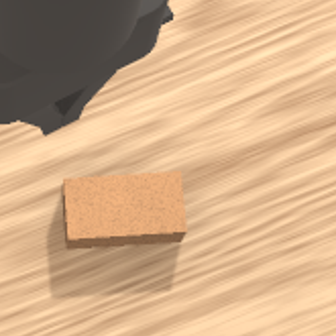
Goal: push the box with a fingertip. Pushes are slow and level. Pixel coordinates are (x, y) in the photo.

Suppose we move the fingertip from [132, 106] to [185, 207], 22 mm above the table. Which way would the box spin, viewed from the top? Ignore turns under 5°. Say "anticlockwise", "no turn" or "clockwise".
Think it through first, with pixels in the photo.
In the photo, it goes mostly down.
The center of mass is at [122, 210].
The push's line passes right of the center of mass.
Pushing down, right of the center of mass, turns it clockwise.
Answer: clockwise
